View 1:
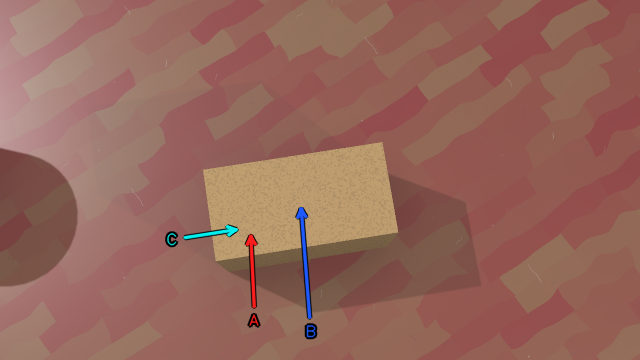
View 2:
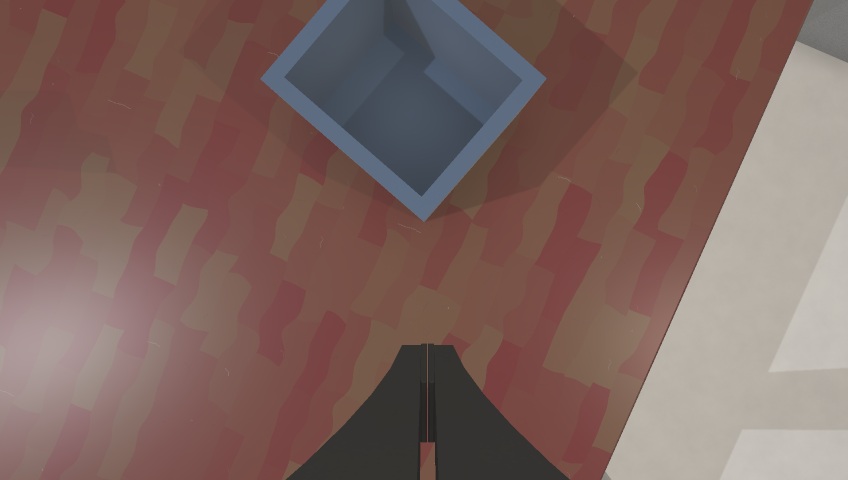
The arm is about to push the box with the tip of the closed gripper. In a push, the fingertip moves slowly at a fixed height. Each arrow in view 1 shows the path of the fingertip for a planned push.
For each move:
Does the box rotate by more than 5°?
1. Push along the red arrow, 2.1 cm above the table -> Yes.
